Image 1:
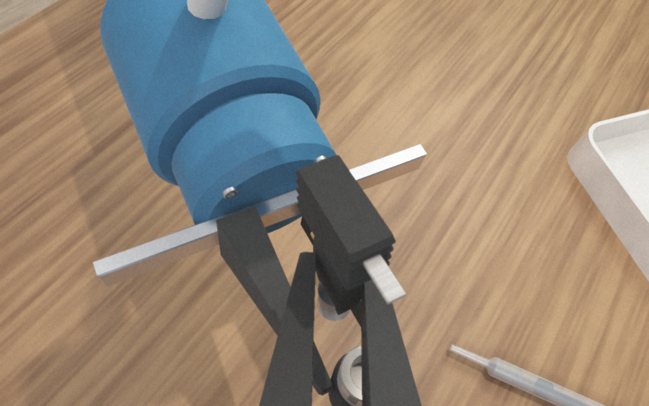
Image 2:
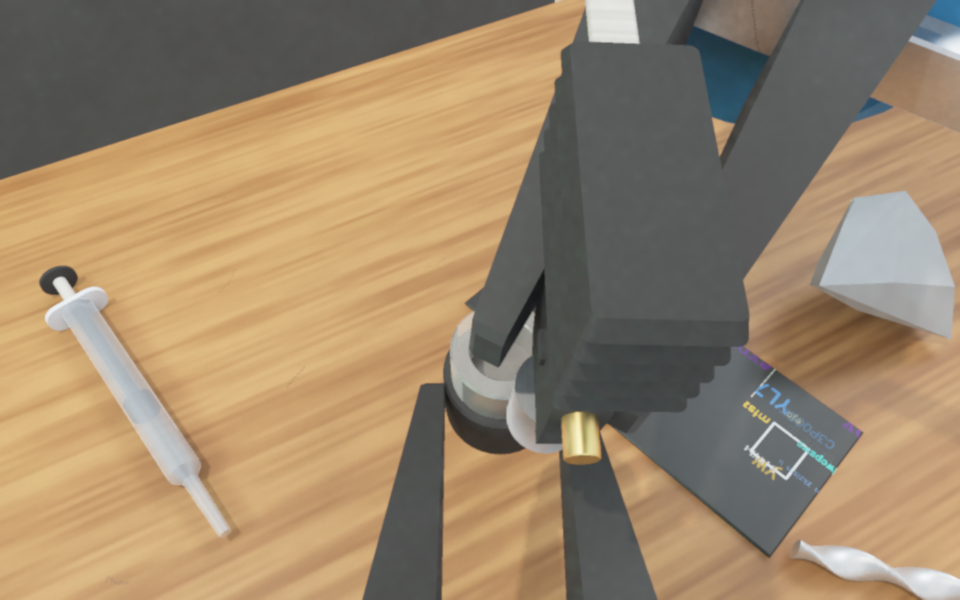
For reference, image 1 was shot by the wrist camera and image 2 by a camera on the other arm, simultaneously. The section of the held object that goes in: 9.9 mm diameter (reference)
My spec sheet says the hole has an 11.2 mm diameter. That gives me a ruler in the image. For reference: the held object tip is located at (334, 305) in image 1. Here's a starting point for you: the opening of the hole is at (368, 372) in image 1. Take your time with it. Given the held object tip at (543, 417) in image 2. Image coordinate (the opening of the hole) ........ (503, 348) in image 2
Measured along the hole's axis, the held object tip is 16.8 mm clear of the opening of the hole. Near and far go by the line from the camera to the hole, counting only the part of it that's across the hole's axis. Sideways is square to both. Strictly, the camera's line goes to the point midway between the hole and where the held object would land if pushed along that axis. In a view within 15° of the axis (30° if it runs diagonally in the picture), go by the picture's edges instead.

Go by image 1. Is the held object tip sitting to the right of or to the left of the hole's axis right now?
left

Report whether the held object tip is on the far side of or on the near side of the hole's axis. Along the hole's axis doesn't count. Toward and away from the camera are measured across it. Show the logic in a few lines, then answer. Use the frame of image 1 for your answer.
Image 1: tip at (334, 305), hole at (368, 372)
Image 2: tip at (543, 417), hole at (503, 348)
Let g be the gap along the axis, d the offset away from image 1's camera, and s the offset to the right in image 1
s ≈ -16.7 mm
In image 1 it looks 10.7 mm out along the axis: 0.31 g + 0.94 d + 0.16 s = 10.7
In image 2 it looks -8.7 mm out along the axis: 0.44 g - 0.64 d + 0.63 s = -8.7
Solving: g = 16.8 mm, d = 8.7 mm
=> far side

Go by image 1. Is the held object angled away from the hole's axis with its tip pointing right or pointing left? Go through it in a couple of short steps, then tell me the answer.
Tip at (334, 305)
50 mm back along its center line: (342, 209)
If it were straight, that would be at (358, 212)
The difference has a component of 15.4 px left
At about 4.76 px/mm, that's 15.4 / 4.76 = 3.2 mm
Its rear end leans asin(3.2 / 50) = 4° that way, so its tip points right
=> right
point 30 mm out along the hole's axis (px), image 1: (387, 339)
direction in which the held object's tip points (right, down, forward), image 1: [-0.01, 0.57, 0.82]
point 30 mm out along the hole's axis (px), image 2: (511, 246)
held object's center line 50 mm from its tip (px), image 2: (639, 194)
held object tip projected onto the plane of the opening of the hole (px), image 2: (534, 457)
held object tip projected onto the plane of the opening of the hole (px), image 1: (329, 325)
